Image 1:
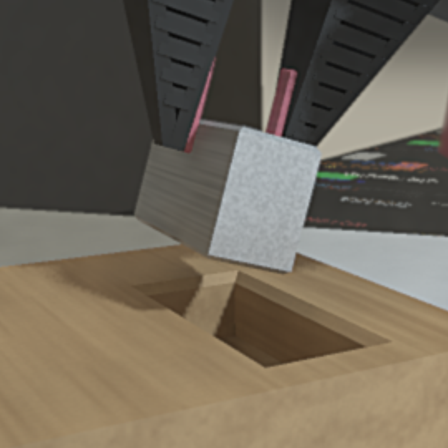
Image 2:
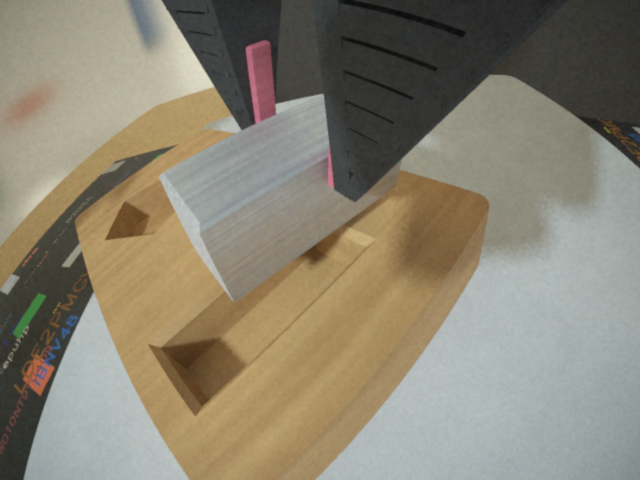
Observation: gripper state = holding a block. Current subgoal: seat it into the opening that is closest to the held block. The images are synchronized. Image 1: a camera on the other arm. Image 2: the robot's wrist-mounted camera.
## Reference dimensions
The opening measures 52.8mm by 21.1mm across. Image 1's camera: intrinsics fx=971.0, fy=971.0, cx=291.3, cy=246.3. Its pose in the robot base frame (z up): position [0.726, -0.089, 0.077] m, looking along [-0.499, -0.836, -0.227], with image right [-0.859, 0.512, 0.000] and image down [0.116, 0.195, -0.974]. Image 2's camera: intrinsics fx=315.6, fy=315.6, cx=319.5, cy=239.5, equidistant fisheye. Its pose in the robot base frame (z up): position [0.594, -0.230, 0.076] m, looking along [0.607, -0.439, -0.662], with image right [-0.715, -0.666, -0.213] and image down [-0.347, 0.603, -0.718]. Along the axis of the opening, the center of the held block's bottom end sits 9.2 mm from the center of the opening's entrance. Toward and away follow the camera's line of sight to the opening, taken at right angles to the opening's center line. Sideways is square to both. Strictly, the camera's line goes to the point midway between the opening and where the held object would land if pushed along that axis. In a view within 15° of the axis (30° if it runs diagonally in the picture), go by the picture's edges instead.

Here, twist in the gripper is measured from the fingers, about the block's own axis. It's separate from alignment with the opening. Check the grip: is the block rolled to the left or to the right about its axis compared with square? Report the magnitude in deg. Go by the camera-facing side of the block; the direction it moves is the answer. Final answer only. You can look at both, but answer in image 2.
7 degrees left
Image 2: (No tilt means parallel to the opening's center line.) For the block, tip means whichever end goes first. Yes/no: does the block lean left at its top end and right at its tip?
no
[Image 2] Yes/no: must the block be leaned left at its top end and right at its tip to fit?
yes
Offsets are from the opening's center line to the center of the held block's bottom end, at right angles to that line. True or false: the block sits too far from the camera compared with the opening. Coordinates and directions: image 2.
True
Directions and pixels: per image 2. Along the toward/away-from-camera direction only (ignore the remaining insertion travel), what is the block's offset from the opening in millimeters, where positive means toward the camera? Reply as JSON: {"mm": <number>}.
{"mm": -8}
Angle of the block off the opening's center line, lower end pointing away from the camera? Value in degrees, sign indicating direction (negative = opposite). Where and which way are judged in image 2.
15
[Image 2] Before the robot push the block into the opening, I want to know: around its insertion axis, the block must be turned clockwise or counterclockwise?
Counterclockwise
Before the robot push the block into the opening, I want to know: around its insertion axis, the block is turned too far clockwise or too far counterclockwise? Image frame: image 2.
Too far clockwise
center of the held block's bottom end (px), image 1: (204, 245)
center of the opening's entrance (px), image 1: (249, 311)
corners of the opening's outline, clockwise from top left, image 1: (143, 286), (234, 273), (377, 340), (270, 362)
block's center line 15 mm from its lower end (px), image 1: (222, 173)
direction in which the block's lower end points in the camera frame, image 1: [-0.25, 0.97, 0.07]
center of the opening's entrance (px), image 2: (258, 294)
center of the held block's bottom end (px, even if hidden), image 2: (301, 217)
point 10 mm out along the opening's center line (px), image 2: (242, 265)
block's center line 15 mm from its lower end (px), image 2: (298, 169)
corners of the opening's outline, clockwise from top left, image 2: (156, 343), (305, 215), (365, 241), (197, 403)
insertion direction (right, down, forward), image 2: [0.21, 0.72, 0.66]
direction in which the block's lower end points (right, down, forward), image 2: [-0.01, 0.59, 0.81]
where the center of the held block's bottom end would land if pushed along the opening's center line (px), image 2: (310, 245)
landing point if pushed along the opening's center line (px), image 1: (205, 289)
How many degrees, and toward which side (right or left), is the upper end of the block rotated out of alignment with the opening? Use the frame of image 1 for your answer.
15° to the right
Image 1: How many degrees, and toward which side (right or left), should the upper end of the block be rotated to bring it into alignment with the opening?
15° to the left
